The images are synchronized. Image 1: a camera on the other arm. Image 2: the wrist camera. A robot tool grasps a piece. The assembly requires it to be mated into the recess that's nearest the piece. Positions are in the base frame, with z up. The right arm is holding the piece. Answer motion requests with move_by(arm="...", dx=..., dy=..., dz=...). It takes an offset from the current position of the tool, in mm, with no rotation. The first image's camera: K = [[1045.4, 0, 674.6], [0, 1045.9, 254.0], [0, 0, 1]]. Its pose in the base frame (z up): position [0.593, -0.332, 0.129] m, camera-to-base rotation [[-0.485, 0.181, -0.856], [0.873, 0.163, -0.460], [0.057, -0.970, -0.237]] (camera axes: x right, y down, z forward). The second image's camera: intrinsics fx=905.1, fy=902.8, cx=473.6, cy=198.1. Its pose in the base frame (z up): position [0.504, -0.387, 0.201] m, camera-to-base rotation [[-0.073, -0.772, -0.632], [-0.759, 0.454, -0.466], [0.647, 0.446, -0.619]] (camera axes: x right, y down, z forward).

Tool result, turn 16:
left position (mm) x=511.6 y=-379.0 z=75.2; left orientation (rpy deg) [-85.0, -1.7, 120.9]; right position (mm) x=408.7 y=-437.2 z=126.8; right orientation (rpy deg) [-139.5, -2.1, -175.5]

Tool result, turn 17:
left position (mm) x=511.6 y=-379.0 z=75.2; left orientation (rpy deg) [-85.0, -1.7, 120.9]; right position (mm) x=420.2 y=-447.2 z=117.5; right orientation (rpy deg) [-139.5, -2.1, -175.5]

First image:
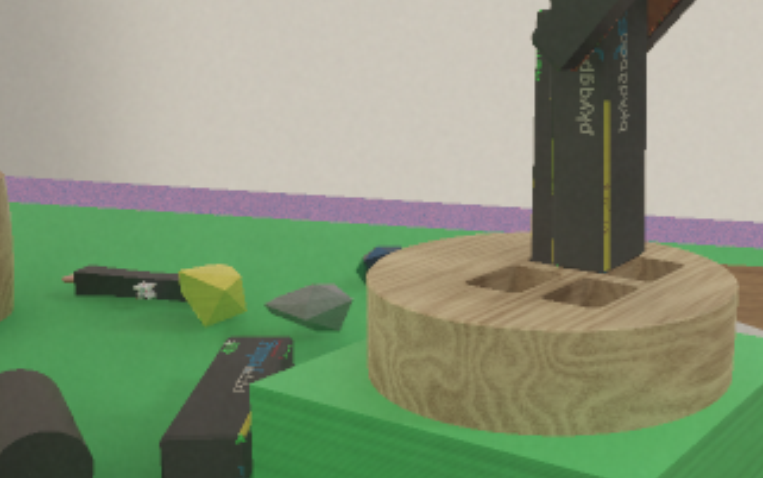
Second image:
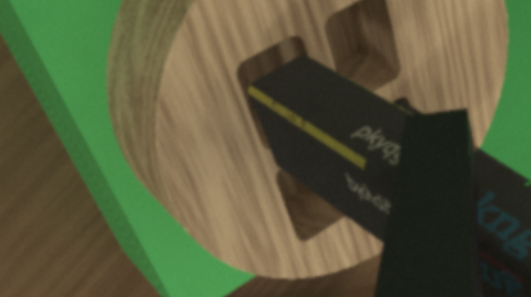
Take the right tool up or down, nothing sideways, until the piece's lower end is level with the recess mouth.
move_by(arm="right", dx=0.0, dy=0.0, dz=-7.5)
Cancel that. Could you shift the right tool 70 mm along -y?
move_by(arm="right", dx=0.0, dy=-70.0, dz=0.0)
